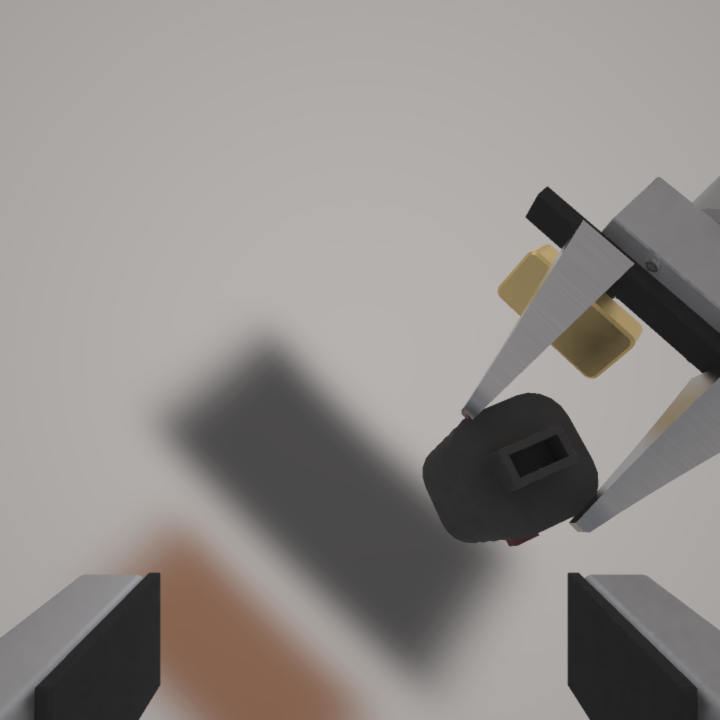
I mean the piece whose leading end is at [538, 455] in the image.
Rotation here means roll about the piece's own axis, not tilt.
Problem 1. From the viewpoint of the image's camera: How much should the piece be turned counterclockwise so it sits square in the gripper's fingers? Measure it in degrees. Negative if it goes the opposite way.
20

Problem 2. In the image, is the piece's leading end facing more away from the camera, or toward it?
Toward
